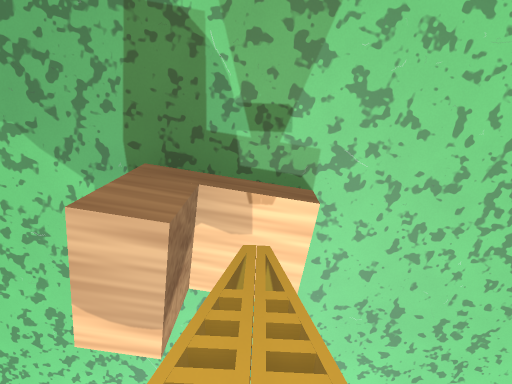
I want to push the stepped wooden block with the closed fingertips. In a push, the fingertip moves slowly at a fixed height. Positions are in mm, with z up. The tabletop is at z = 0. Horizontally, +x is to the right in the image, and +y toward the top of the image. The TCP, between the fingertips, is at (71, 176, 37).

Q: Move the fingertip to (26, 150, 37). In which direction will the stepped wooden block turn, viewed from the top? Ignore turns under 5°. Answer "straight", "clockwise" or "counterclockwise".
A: clockwise

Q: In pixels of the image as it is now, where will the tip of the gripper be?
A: (142, 316)

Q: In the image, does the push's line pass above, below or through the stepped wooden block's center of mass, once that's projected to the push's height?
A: Below it

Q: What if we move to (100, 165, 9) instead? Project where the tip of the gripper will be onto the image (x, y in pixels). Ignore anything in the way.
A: (320, 247)

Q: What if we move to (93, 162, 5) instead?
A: (304, 249)

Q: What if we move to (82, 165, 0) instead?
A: (279, 239)

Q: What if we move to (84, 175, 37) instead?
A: (293, 263)

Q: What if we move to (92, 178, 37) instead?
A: (317, 257)
